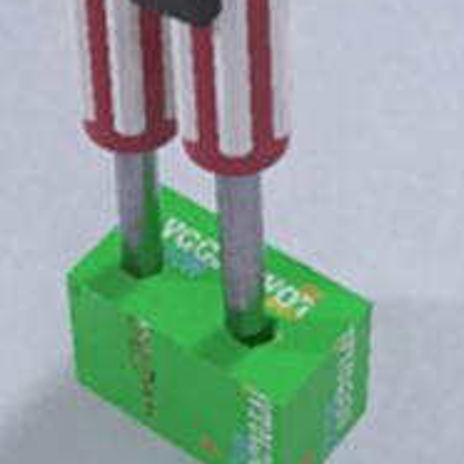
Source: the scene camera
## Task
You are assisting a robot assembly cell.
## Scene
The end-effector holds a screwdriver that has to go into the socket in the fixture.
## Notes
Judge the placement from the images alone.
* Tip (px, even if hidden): (245, 321)
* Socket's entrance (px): (254, 327)
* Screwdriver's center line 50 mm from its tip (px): (237, 159)
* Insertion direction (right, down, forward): [0.00, 0.79, 0.62]
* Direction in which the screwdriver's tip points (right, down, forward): [0.03, 0.78, 0.62]
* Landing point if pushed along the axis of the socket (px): (245, 329)

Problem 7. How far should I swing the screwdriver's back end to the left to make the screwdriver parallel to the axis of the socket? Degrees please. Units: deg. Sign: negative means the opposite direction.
-1

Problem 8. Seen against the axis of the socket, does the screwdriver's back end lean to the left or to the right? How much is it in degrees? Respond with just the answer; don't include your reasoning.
Left, 1°

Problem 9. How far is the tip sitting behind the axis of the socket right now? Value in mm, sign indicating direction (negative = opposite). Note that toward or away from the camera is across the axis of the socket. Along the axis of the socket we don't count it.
-0.5
